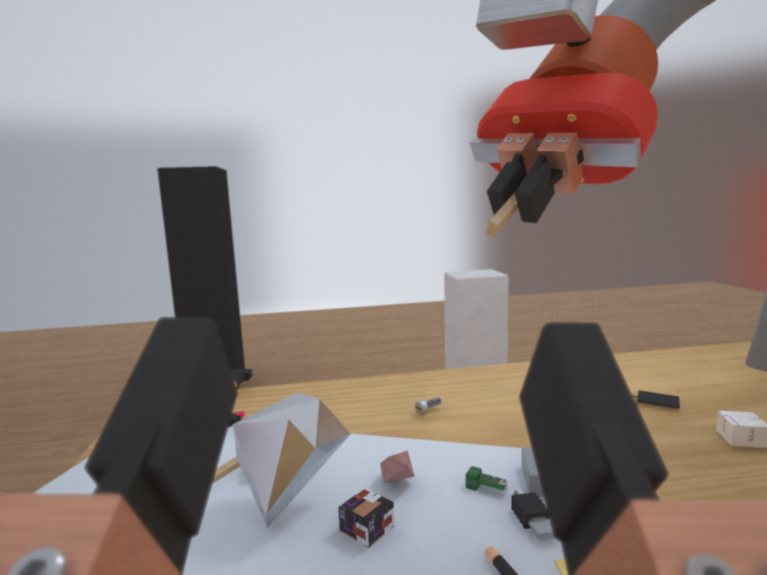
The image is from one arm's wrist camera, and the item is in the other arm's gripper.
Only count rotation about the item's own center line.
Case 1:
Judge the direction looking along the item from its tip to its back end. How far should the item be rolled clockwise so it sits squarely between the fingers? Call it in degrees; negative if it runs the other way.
-23
